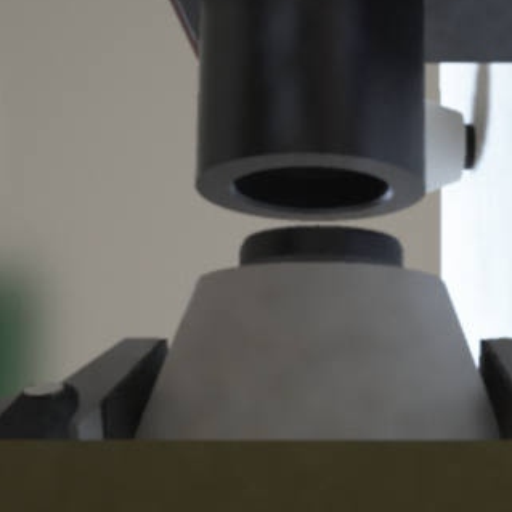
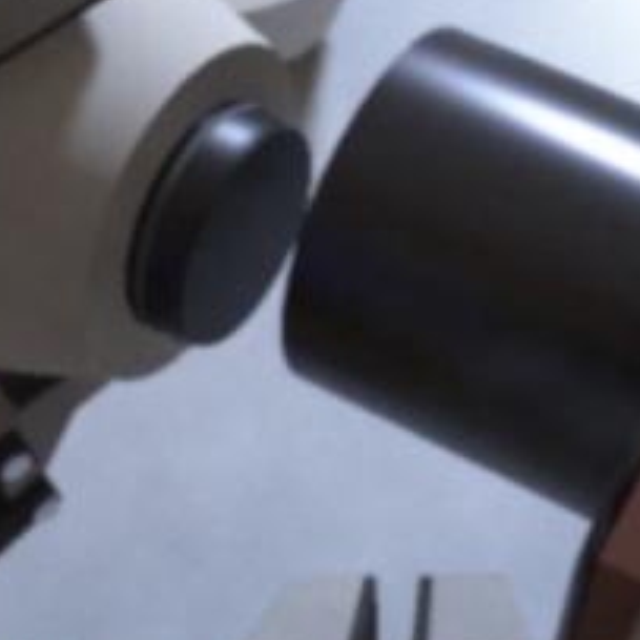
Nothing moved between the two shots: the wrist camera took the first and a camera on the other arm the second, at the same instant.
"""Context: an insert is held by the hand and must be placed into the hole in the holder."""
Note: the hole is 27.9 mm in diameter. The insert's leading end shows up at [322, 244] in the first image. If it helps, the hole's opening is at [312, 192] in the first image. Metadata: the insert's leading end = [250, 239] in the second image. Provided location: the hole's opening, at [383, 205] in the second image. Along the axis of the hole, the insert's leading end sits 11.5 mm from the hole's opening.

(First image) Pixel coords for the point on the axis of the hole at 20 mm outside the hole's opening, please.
[311, 302]

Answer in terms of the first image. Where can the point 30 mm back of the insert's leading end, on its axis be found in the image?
[321, 427]

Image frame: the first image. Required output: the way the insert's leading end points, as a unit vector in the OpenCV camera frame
[0.00, -0.99, 0.13]

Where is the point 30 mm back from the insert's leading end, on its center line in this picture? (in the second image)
[38, 144]

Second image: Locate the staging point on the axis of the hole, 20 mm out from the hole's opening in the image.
[228, 138]

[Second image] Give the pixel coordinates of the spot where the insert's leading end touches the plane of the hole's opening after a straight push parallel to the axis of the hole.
[341, 280]

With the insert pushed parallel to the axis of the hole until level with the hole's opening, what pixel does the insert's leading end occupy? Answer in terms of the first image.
[322, 177]

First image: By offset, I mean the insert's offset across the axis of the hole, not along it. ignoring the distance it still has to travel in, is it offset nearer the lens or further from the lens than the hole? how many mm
nearer the lens, 9 mm

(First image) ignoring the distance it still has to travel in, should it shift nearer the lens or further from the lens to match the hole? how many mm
further from the lens, 9 mm

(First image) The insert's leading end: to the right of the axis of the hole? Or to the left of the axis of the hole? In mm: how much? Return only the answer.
right, 2 mm

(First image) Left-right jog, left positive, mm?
2 mm

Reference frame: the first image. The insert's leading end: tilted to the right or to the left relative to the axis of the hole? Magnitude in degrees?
0 degrees
